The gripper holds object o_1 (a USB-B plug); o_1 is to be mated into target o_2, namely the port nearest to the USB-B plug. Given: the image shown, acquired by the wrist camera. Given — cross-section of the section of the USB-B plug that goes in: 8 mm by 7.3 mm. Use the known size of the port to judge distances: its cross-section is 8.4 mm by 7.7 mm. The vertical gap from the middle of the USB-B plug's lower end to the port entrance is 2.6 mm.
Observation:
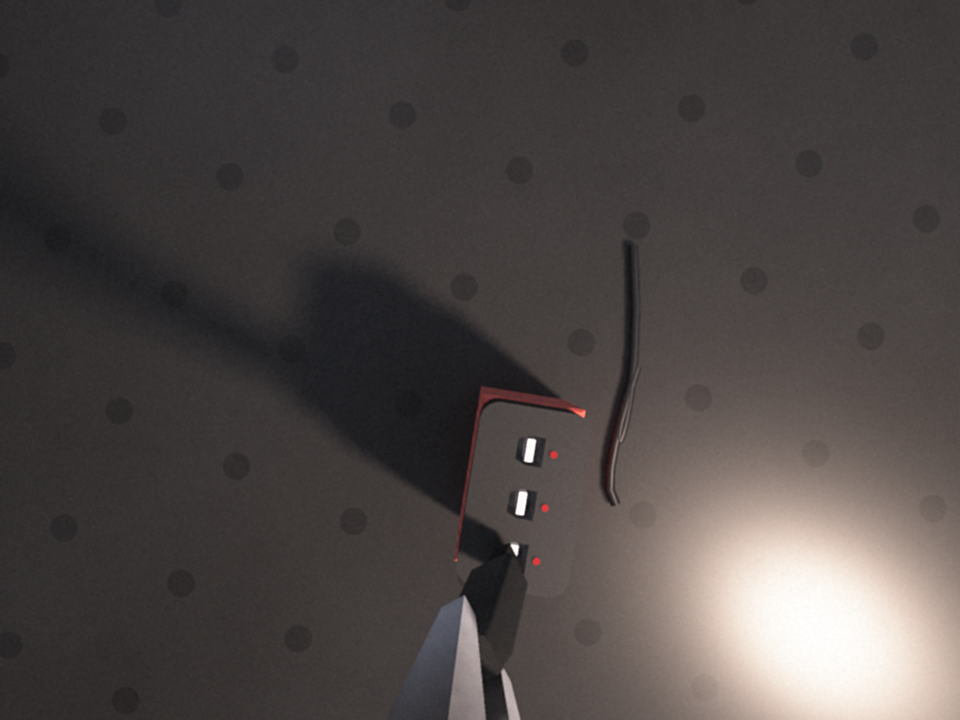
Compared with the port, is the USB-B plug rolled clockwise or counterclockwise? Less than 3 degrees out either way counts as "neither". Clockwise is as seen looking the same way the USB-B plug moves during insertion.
counterclockwise
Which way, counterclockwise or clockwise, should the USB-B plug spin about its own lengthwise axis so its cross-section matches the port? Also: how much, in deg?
clockwise, 37 degrees
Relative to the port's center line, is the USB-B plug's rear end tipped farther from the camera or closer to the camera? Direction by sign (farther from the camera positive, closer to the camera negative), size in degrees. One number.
+2
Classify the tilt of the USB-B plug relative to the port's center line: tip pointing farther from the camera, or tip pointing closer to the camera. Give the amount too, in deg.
closer, 2 degrees
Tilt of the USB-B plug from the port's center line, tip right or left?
right
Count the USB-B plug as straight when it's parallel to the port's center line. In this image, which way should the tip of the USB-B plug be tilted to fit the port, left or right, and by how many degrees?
Left, 10 degrees
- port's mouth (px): (513, 557)
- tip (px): (505, 560)
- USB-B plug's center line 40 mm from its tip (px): (481, 631)
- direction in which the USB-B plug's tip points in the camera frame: [0.17, -0.07, 0.98]
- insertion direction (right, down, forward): [0.00, 0.00, 1.00]
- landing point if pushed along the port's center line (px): (504, 557)
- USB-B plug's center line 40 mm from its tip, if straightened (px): (512, 620)
